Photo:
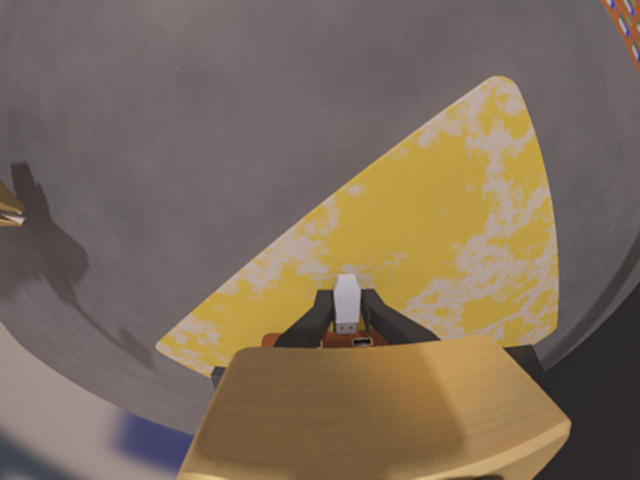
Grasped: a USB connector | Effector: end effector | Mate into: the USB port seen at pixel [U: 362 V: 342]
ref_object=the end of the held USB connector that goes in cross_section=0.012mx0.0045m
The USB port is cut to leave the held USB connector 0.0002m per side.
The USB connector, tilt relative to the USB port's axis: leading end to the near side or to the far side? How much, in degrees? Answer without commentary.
Near side, 9°

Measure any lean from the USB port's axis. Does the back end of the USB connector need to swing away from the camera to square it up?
No

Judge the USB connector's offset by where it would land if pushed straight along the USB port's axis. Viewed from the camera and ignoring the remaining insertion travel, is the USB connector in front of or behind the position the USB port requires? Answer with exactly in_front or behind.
in_front

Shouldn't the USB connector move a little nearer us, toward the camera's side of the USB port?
No

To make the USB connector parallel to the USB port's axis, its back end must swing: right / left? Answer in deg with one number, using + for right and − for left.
1

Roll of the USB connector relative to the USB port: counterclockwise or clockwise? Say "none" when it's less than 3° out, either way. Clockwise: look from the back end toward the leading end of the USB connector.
none

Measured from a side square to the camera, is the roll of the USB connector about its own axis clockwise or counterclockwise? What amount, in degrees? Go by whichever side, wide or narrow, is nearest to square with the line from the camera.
Counterclockwise, 5°

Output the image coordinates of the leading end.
(346, 331)

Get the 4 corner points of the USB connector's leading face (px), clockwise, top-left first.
(336, 329), (355, 328), (355, 333), (336, 334)

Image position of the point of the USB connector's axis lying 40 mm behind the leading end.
(346, 280)

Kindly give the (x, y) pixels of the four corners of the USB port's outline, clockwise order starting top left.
(353, 339), (370, 338), (371, 344), (353, 345)

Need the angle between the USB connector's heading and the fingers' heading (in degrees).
75°

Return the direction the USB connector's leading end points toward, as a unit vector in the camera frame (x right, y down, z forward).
[0.05, 0.89, 0.45]

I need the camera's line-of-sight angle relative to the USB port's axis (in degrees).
31°

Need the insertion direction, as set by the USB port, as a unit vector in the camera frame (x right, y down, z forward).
[0.06, 0.80, 0.59]

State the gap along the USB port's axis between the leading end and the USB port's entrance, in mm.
18.5 mm

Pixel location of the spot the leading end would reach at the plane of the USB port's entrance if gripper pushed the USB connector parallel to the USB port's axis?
(345, 345)
